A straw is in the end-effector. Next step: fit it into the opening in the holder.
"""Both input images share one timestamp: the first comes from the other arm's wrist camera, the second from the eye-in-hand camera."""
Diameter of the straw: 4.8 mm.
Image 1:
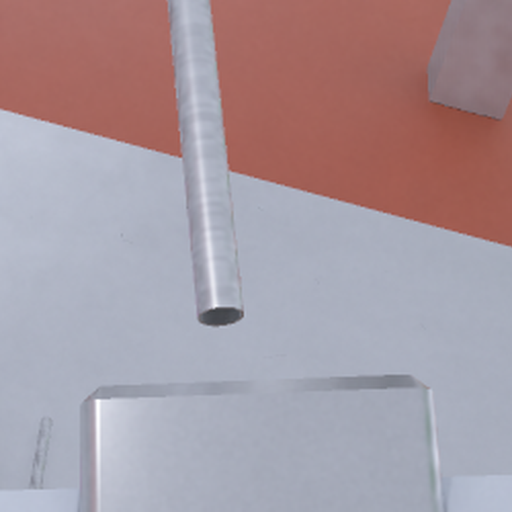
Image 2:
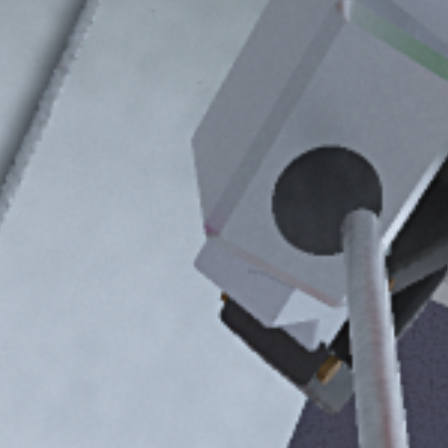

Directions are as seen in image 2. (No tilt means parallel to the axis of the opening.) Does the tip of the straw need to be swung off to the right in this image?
No.

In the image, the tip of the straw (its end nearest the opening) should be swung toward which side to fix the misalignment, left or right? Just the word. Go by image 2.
left
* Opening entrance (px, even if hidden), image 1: (207, 406)
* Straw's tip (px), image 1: (220, 316)
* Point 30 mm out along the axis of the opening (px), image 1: (198, 142)
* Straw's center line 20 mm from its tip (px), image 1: (203, 147)
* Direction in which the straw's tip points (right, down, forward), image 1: [0.06, 0.94, -0.34]
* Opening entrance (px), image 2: (327, 201)
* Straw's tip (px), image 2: (360, 228)
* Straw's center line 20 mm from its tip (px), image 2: (368, 304)
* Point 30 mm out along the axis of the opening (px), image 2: (358, 308)
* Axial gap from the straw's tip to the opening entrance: 8.8 mm
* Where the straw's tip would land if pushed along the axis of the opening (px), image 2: (351, 199)
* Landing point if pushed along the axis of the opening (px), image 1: (223, 399)
